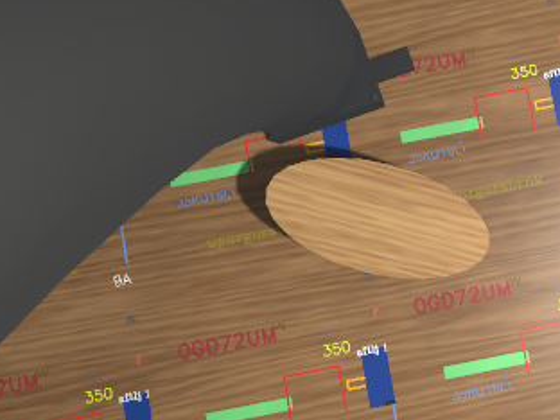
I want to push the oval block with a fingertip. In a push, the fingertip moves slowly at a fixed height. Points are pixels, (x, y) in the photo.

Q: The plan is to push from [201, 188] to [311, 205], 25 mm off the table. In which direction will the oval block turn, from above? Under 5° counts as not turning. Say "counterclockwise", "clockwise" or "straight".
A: straight
